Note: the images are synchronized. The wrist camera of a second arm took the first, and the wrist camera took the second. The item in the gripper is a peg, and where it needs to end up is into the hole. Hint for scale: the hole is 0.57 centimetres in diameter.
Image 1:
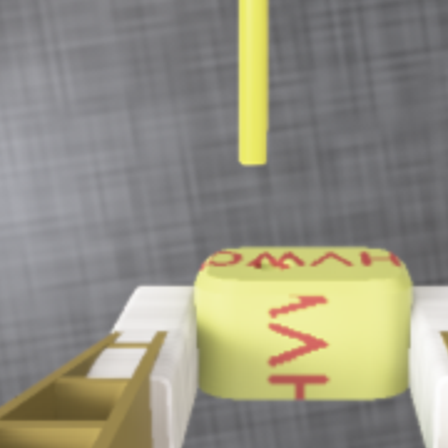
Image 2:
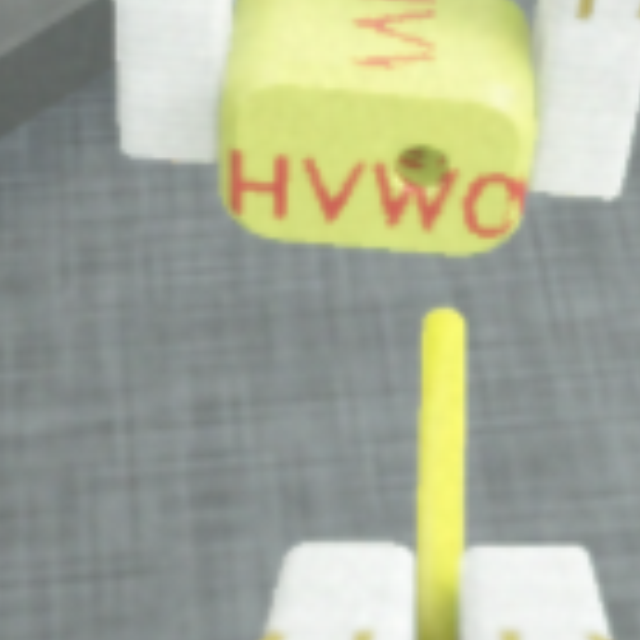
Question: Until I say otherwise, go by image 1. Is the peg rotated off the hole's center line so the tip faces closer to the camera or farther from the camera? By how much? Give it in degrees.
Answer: Farther, 4°
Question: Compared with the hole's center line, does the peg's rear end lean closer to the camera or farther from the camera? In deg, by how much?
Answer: Closer, 4°
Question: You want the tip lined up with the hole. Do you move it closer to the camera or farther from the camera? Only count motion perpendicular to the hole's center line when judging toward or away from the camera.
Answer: Closer
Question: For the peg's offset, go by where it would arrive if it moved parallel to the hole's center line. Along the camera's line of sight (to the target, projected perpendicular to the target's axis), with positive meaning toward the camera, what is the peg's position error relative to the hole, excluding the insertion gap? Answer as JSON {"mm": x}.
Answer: {"mm": -7.9}
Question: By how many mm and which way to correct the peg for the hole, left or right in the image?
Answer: 2.7 mm right
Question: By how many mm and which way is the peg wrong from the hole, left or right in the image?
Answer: 2.7 mm left
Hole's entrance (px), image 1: (272, 264)
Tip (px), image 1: (253, 161)
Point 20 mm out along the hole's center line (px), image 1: (271, 131)
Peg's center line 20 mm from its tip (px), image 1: (253, 28)
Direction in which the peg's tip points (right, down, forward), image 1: [-0.02, 0.95, 0.32]
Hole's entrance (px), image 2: (421, 169)
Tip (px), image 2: (443, 325)
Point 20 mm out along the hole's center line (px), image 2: (419, 304)
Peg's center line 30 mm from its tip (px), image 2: (439, 541)
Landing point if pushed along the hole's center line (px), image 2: (443, 230)
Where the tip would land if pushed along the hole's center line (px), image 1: (254, 252)
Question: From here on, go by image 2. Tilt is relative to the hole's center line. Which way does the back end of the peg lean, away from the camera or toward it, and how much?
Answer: Toward the camera, 4 degrees.
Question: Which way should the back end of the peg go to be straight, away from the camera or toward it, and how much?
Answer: Away from the camera, 4 degrees.
